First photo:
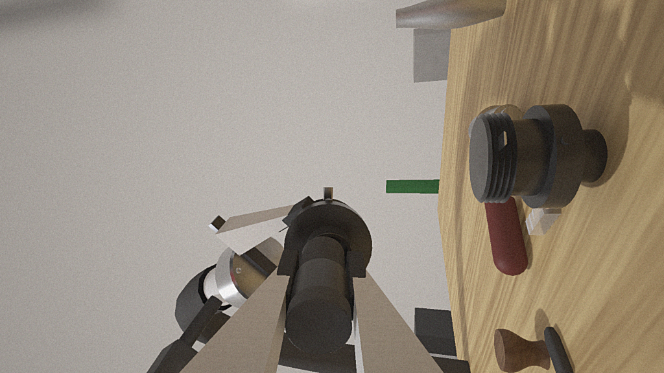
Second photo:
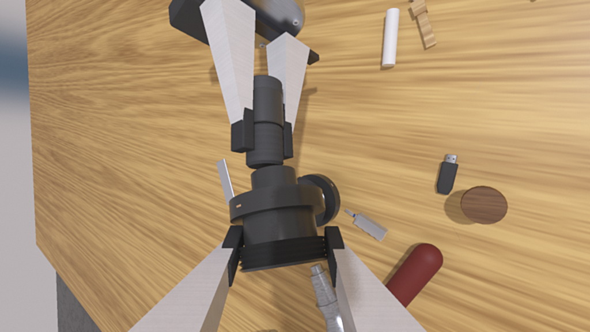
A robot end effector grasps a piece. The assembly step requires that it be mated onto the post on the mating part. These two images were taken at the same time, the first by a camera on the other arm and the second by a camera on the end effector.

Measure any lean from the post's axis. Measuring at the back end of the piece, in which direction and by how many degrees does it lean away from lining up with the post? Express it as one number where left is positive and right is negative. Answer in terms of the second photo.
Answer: -4.9°
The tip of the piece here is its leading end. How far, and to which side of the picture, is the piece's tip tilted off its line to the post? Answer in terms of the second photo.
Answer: 4.9° to the left
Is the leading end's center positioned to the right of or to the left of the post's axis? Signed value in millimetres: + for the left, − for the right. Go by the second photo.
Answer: -5
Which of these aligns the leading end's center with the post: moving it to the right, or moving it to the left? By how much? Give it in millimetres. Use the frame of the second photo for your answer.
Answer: left, 5 mm
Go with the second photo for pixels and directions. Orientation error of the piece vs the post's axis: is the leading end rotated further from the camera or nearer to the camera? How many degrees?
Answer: further, 8.3°
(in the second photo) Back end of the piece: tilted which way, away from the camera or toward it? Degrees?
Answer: Toward the camera, 8.3°
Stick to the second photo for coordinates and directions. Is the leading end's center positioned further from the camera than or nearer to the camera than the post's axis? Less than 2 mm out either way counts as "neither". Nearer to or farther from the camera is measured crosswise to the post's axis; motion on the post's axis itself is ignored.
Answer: neither
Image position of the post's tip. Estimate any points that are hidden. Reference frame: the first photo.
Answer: (323,254)
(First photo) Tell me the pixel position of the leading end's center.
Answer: (328,256)
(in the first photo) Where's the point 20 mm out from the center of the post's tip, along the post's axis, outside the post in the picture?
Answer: (324,238)
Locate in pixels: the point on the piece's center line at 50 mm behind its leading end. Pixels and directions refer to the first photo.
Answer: (327,232)
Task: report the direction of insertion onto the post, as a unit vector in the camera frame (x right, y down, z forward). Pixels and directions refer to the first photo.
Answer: [-0.02, 0.28, -0.96]
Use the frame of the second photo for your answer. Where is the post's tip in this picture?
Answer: (264,166)
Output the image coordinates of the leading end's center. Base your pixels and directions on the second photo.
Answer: (273,173)
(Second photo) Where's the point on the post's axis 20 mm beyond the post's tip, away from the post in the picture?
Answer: (265,198)
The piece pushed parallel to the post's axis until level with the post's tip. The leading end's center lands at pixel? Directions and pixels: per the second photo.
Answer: (272,166)
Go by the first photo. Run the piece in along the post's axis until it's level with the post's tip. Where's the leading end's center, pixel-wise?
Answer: (328,260)
